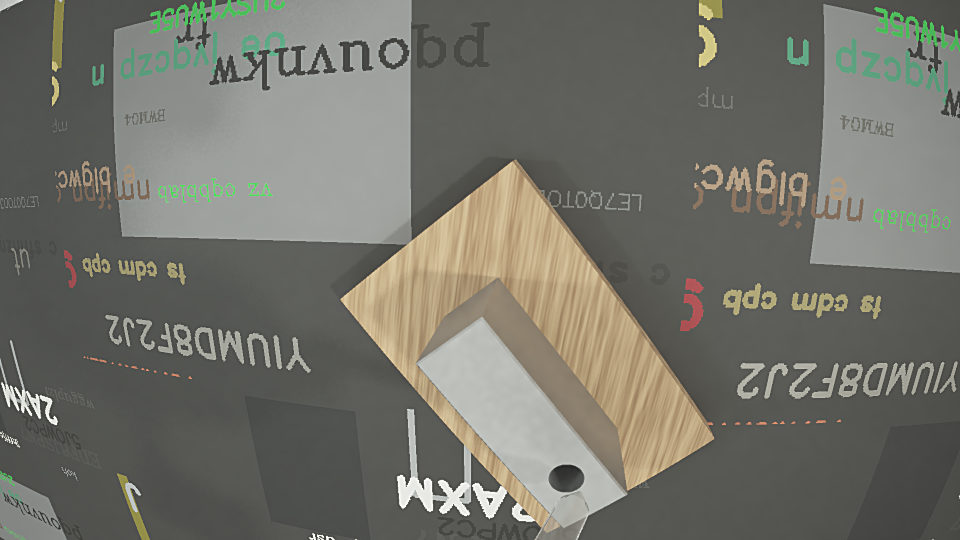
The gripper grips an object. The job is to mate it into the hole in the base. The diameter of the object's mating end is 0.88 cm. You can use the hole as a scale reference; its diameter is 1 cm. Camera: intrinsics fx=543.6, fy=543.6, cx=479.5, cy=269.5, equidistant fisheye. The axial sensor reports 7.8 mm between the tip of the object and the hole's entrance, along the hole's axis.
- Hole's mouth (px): x=566, y=478
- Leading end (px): x=579, y=494
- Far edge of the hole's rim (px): x=566, y=492
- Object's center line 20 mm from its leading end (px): x=558, y=535
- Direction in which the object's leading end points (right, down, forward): [0.39, -0.12, 0.91]
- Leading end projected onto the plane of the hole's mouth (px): x=579, y=477
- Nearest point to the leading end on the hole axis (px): x=566, y=495

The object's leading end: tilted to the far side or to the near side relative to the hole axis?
Far side

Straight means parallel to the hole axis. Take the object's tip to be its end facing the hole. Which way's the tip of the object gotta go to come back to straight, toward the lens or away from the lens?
Toward

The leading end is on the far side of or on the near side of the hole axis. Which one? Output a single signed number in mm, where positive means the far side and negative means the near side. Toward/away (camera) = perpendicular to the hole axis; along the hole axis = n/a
-0.3

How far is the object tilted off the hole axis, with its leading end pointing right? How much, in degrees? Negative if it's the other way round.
15

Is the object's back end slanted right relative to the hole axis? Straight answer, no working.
No

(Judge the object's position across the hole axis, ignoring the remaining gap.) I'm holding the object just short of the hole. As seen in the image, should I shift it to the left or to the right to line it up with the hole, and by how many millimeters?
To the left, 3.5 mm

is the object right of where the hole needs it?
yes
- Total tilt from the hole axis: 17°
